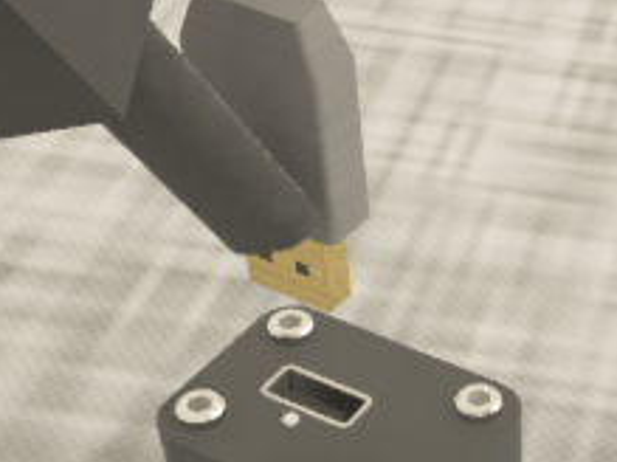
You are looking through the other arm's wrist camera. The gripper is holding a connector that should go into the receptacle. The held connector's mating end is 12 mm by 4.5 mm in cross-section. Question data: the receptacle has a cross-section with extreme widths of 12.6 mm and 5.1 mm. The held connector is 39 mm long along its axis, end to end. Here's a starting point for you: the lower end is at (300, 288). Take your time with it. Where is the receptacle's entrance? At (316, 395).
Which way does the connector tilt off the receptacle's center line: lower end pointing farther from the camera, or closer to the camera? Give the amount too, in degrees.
0.0°
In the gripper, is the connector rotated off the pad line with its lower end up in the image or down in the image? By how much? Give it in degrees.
20.0° down
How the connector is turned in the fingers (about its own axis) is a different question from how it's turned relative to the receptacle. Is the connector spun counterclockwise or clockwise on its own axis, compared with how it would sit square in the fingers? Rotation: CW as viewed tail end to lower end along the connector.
clockwise
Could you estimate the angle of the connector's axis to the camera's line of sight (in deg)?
50.9
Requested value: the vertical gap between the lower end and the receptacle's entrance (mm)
18.0
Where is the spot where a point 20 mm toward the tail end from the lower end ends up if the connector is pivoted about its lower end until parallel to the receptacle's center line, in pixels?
(281, 151)
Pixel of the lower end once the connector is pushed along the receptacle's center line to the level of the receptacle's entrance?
(316, 395)
